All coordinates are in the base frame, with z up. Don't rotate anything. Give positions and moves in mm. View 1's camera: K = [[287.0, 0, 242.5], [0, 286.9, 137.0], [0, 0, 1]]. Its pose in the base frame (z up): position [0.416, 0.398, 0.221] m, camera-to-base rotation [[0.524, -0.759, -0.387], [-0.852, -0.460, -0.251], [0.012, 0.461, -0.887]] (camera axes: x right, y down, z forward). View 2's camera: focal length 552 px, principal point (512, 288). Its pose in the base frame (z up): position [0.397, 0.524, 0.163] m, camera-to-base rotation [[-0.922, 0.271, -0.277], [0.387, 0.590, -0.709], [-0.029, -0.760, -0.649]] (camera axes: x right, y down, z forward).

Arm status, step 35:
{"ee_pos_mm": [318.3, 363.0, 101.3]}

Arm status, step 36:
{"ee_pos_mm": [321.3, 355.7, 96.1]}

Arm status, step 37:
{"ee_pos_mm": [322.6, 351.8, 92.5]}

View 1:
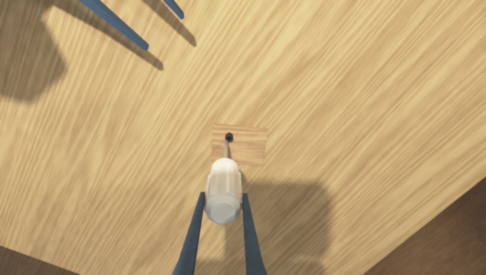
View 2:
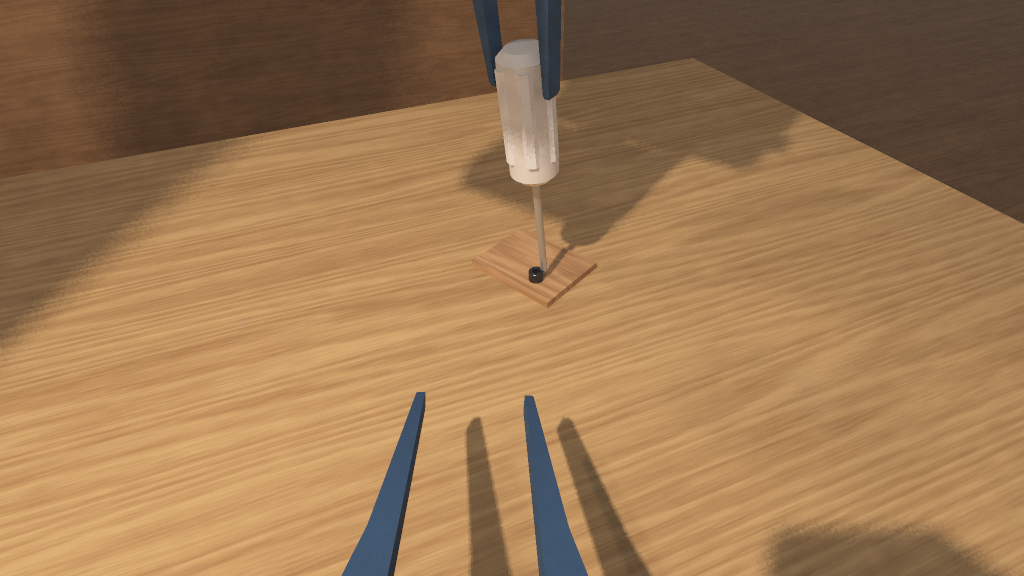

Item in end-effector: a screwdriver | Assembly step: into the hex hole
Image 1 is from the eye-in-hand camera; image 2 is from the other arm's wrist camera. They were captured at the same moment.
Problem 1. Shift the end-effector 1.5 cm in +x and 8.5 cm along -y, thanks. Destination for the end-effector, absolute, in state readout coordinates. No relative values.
[337.6, 266.8, 92.5]
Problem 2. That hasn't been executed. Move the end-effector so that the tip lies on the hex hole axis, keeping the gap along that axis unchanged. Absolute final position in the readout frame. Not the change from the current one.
[326.2, 351.1, 92.5]
